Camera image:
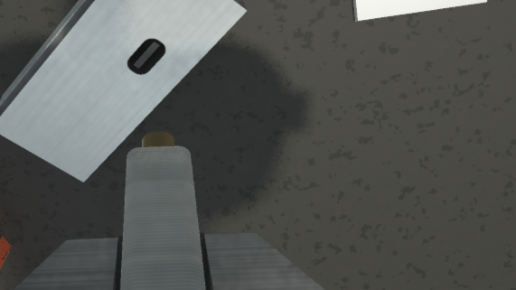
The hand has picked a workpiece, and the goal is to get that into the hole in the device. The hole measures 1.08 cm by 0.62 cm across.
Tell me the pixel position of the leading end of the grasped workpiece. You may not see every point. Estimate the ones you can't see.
[158, 154]
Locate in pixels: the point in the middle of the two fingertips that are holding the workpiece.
[161, 246]
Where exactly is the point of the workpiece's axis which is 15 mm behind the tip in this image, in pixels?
[160, 218]
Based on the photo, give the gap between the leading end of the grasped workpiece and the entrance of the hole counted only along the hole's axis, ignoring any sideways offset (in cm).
4.02
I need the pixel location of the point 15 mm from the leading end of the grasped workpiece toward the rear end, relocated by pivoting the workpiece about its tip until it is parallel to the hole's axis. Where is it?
[160, 219]
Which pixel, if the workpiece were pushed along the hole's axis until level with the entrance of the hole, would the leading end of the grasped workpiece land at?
[156, 46]
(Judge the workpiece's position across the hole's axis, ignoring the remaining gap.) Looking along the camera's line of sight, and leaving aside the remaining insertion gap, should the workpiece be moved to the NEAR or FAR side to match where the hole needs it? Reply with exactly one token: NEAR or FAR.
FAR
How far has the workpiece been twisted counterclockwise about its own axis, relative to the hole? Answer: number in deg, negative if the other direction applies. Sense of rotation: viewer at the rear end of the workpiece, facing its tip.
40
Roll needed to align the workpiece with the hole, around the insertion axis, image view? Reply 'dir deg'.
cw 40
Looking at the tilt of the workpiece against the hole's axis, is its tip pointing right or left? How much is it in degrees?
0°
